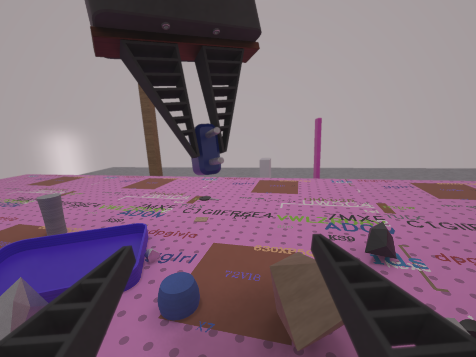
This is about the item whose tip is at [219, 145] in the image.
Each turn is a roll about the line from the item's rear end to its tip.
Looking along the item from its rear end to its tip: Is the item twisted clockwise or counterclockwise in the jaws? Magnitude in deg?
4° counterclockwise
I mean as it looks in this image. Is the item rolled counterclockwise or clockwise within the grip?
Clockwise
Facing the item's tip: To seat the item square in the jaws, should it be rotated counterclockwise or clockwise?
Counterclockwise
